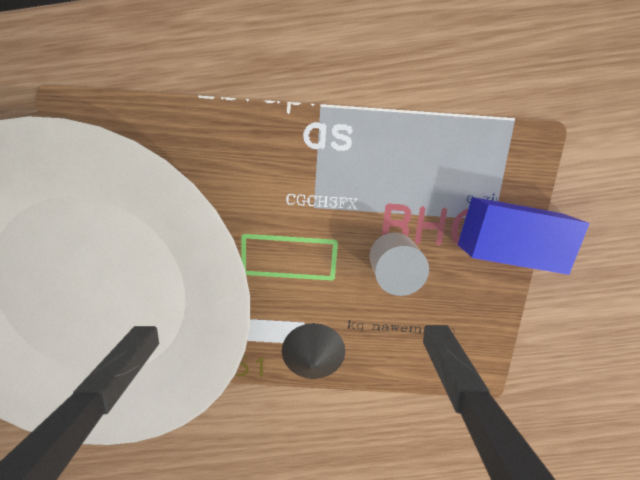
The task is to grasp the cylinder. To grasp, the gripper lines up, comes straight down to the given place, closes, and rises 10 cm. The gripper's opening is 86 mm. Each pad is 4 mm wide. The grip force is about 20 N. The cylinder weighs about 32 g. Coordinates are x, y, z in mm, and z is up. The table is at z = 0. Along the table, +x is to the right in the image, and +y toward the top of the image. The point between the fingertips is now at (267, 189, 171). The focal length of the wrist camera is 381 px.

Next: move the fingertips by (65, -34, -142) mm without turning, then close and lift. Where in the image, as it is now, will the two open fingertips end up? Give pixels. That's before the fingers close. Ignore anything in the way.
(338, 272) and (459, 271)

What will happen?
It's held firmly, and lifts cleanly.
